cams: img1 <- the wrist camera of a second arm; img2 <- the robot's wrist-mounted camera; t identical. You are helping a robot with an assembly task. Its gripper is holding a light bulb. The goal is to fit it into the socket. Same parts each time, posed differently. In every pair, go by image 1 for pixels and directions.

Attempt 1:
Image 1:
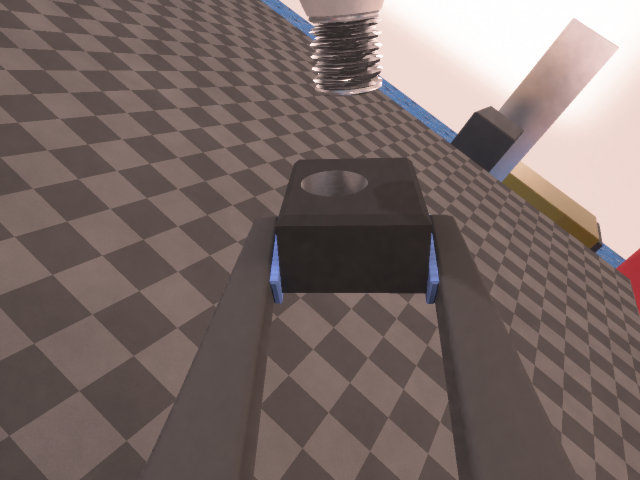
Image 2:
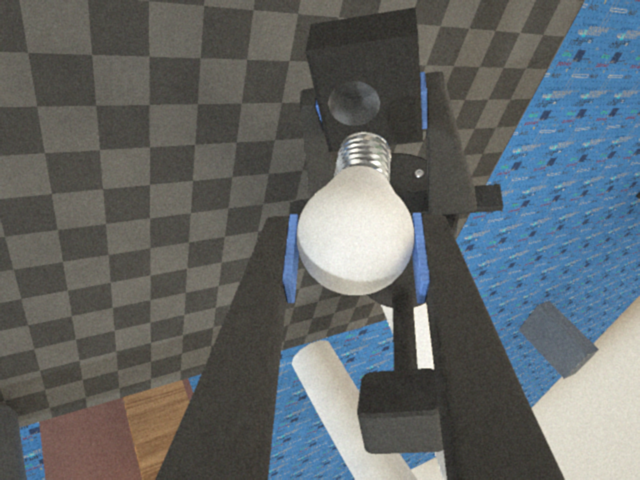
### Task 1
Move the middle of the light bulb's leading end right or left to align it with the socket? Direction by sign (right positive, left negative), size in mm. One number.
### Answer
-4.1

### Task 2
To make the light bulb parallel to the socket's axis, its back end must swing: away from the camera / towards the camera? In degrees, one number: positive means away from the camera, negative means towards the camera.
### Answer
0

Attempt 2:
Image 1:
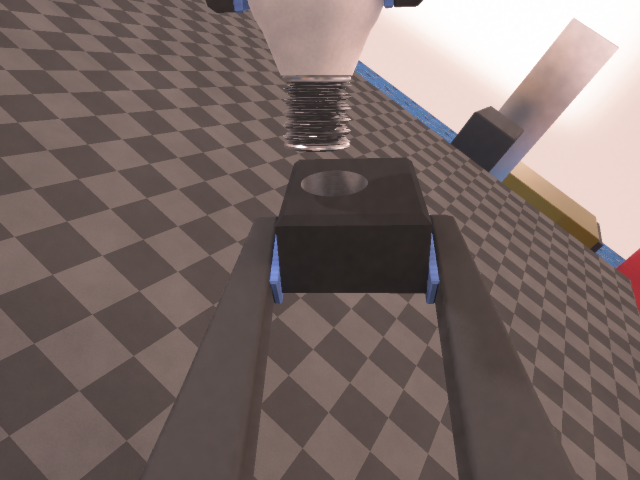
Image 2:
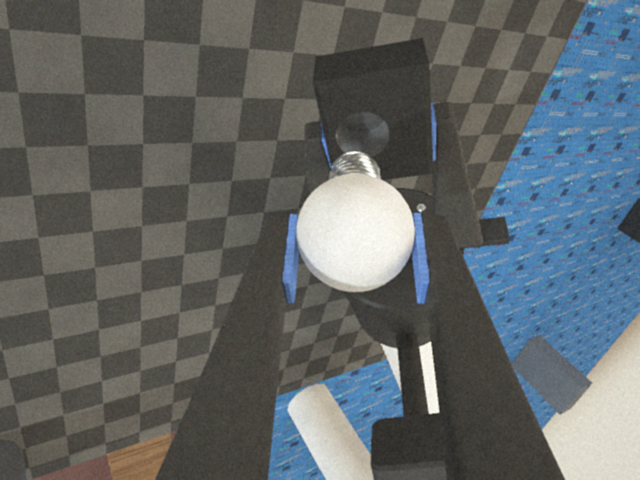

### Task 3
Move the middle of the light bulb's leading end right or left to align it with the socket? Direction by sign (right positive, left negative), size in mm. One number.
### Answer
4.2

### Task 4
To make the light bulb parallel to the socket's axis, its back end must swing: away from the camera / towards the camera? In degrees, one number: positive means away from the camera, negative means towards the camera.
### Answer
-11

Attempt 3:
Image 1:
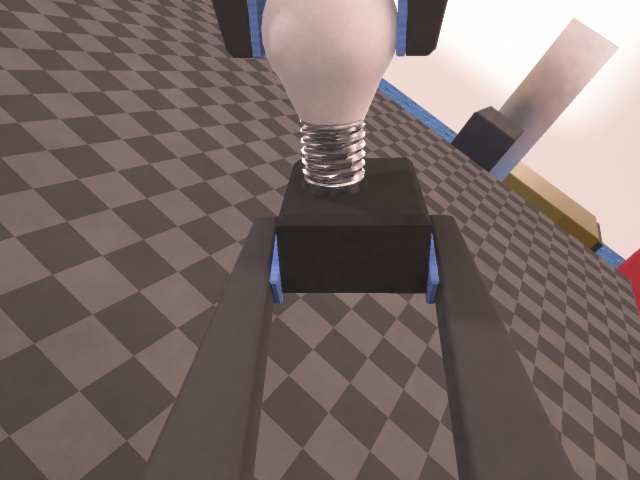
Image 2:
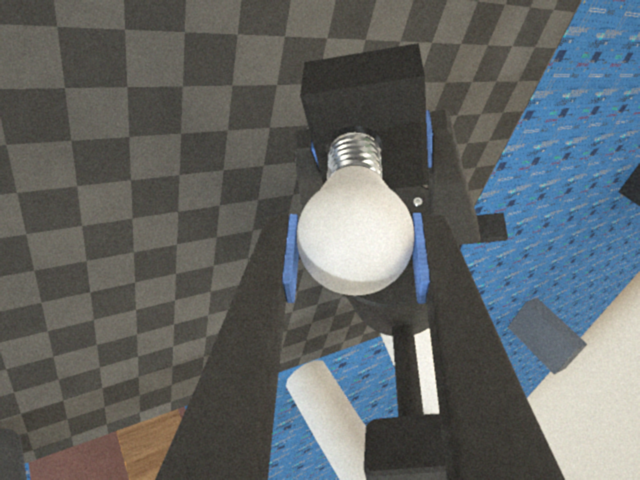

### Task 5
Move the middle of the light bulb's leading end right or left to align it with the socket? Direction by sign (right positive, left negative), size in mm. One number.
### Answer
0.0

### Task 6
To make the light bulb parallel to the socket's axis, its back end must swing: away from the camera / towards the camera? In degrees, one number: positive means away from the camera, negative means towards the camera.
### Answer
0

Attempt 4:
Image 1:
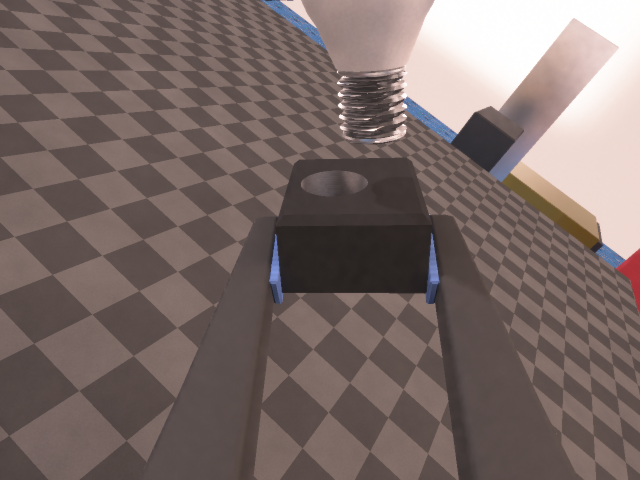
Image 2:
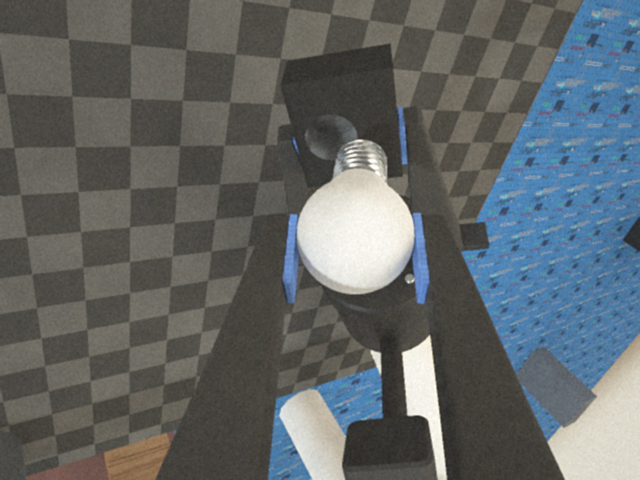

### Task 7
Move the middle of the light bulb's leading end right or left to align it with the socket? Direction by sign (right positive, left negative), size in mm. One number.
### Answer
-10.4

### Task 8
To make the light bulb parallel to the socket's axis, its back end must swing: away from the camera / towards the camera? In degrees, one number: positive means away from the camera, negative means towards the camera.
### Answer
-1

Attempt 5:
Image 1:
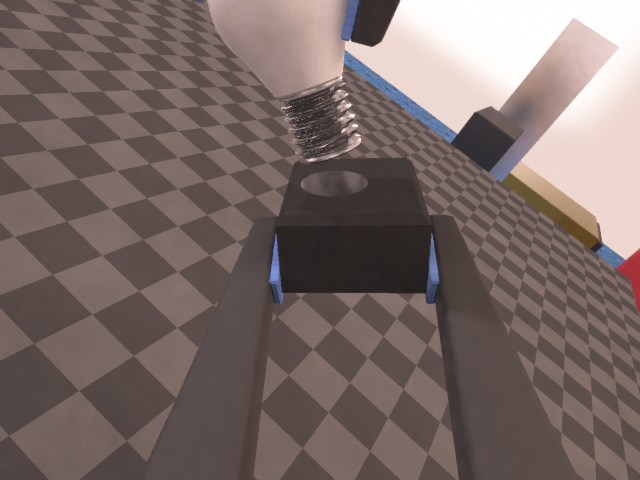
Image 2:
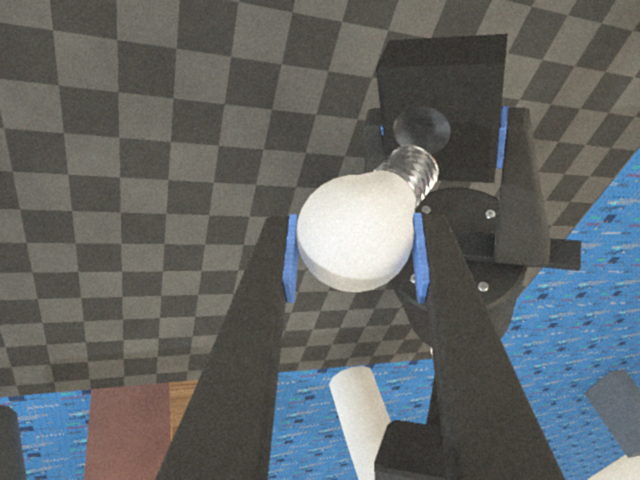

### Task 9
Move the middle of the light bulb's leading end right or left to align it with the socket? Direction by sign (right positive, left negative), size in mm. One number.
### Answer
0.8

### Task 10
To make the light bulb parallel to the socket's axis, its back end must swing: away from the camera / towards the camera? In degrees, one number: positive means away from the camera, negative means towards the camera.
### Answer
-6
